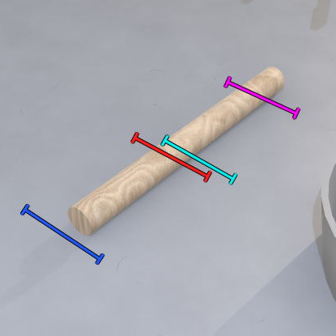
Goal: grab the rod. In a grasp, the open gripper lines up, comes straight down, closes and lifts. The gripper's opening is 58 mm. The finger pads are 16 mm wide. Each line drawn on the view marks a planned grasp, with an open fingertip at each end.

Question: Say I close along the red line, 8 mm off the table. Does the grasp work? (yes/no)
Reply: yes
